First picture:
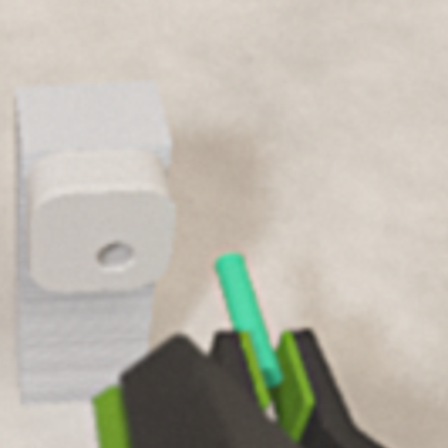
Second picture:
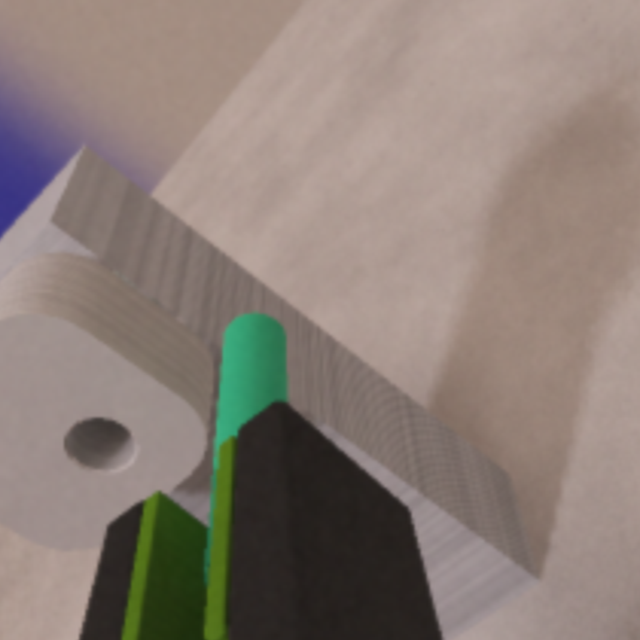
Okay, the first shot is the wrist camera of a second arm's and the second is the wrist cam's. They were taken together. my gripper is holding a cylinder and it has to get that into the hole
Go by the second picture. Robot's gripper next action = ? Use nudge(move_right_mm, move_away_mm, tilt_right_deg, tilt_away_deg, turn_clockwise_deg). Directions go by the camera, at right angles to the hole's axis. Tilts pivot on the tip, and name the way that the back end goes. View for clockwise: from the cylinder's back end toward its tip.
nudge(-17.3, 22.7, -1, 1, 0)
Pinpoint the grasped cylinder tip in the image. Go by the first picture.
(229, 263)
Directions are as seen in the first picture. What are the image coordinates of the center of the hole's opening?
(115, 256)
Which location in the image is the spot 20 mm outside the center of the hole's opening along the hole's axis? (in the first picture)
(126, 317)
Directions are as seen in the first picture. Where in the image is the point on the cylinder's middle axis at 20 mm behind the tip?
(248, 323)
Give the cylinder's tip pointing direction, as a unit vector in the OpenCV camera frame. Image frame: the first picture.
[-0.08, -0.70, 0.71]
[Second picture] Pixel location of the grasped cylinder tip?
(255, 339)
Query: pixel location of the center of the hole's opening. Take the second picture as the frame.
(101, 446)
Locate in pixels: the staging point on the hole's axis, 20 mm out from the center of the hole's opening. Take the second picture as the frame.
(71, 565)
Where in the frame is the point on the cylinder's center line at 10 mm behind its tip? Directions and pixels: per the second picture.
(253, 389)
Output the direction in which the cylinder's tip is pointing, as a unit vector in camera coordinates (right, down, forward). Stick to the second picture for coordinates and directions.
[0.00, -0.46, 0.89]
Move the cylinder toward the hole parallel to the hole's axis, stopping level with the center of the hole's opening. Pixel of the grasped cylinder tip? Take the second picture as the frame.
(255, 330)
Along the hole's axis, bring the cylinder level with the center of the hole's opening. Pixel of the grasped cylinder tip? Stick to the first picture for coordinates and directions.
(228, 257)
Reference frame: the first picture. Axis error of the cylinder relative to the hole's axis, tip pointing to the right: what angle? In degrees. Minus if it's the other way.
-1
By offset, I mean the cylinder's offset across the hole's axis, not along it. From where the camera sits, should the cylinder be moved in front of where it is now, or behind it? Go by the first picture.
in front
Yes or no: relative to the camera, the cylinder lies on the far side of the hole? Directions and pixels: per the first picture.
Yes
